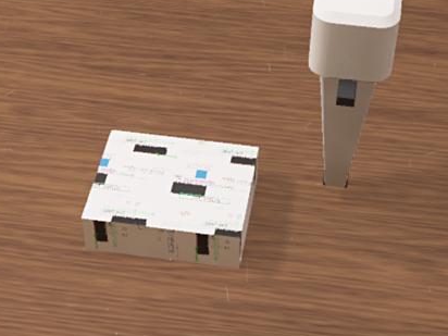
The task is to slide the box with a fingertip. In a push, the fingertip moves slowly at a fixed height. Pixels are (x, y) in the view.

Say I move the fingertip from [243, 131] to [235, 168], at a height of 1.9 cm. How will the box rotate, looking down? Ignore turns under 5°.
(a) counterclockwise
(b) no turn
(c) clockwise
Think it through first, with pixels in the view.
In the view, it goes mostly down.
The center of mass is at [173, 197]. Projected to the push's height, it's at [173, 189].
The push's line passes right of the center of mass.
Pushing down, right of the center of mass, turns it clockwise.
Answer: c
